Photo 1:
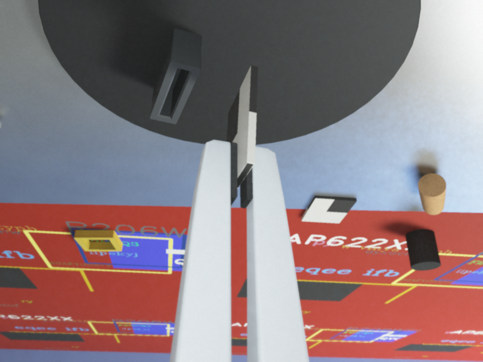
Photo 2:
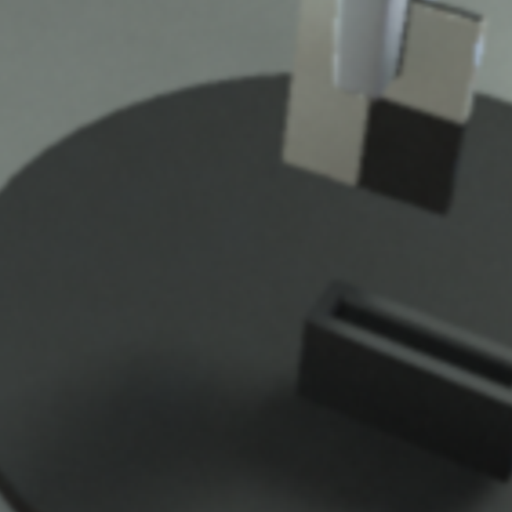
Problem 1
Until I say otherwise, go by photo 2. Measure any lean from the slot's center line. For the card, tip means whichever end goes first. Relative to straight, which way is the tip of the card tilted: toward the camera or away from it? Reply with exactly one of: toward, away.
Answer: away

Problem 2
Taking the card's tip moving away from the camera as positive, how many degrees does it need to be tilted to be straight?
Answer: -2°

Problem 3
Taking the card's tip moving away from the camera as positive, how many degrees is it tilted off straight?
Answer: 2°

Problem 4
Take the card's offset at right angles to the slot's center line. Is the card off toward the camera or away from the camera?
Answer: away from the camera

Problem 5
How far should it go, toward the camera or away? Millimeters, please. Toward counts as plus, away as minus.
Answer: +22 mm

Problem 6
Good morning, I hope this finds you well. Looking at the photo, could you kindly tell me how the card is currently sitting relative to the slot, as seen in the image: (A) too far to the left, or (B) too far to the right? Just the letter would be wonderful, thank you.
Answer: A

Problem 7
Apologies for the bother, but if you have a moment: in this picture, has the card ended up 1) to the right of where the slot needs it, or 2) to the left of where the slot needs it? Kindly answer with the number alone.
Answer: 2

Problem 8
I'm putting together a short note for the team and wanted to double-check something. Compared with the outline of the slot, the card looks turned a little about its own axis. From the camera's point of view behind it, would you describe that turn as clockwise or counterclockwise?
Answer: Counterclockwise

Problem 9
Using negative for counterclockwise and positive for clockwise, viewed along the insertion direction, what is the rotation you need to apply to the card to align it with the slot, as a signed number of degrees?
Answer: +4°

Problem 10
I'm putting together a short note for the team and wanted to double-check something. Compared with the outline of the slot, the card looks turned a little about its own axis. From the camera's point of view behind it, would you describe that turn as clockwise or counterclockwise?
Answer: Counterclockwise
